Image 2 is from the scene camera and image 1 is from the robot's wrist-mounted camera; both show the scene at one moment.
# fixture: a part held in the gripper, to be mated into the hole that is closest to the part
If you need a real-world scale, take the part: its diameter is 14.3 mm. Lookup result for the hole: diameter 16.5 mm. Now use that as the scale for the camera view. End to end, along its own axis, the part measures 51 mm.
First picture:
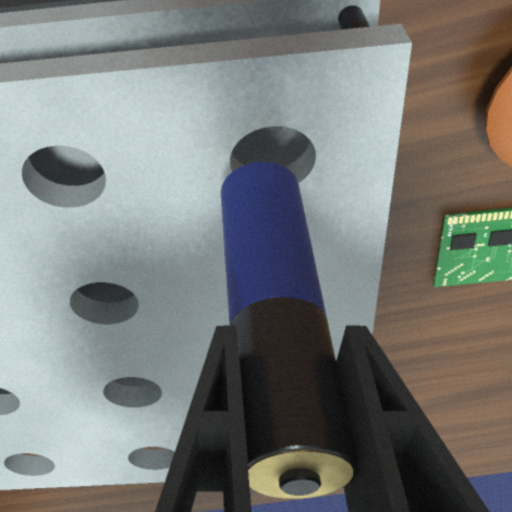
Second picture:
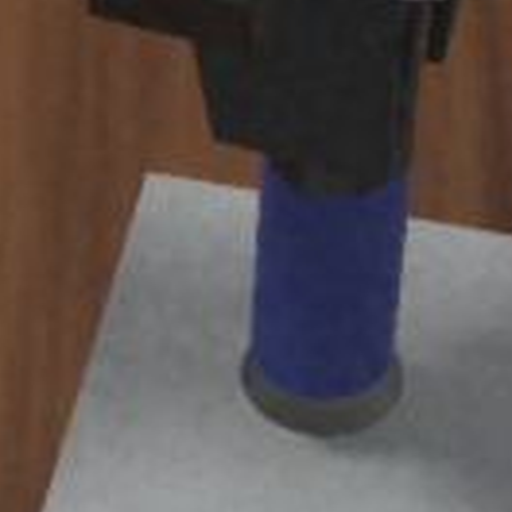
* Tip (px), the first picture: [259, 190]
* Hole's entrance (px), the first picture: [272, 160]
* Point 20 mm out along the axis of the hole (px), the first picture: [285, 238]
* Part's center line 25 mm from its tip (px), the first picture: [275, 303]
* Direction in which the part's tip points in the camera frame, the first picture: [0.00, -0.63, 0.78]
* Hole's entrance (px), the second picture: [322, 374]
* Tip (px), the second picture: [321, 347]
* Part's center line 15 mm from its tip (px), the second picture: [330, 245]
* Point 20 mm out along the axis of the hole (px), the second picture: [333, 240]
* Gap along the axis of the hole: 7.8 mm
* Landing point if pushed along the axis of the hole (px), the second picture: [317, 398]
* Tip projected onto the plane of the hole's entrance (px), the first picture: [255, 162]

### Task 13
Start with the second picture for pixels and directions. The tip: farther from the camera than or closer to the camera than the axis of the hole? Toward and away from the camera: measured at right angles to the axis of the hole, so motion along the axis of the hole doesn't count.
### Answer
Closer
